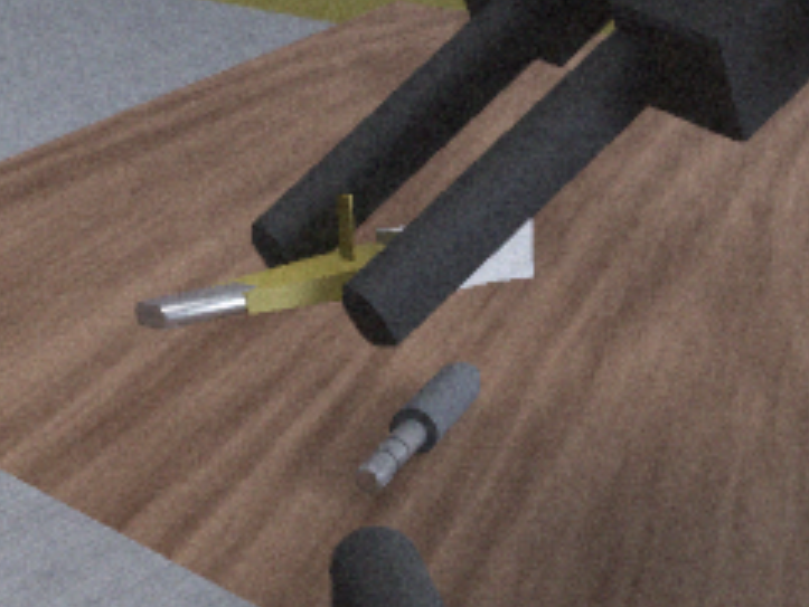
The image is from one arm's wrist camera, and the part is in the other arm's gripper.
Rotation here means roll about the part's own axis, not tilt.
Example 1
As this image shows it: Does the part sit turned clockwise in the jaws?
no

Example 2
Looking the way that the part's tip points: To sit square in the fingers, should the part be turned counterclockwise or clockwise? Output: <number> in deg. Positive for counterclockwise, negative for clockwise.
19

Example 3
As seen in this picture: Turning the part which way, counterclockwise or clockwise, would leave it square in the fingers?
clockwise
